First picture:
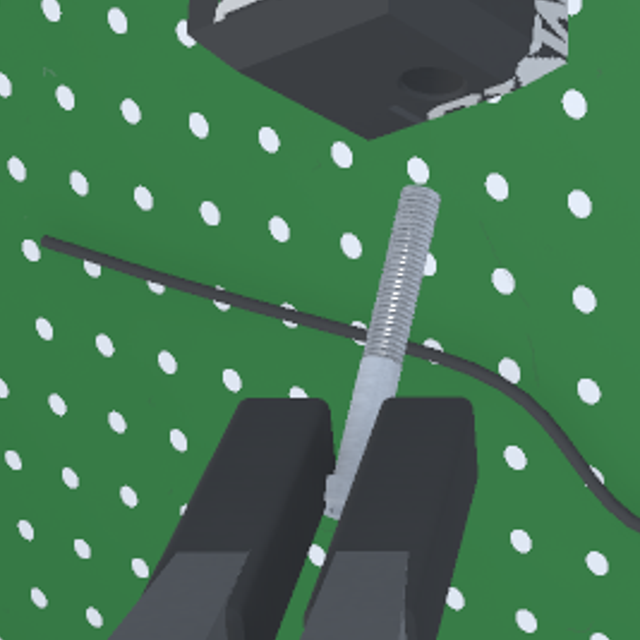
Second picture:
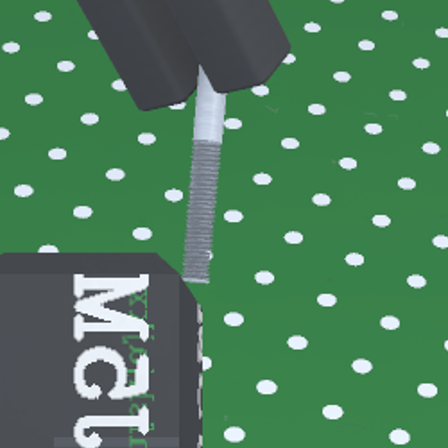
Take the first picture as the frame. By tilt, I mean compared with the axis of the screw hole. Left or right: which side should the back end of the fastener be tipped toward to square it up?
Right
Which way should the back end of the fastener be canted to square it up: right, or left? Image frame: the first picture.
It should be canted right.
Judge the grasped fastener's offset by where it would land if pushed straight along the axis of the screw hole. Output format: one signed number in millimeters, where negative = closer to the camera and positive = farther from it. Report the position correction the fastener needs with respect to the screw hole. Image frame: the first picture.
-15
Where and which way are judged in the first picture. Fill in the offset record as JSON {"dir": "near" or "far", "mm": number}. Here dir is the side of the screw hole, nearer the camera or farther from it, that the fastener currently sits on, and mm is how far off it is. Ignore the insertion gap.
{"dir": "far", "mm": 15}
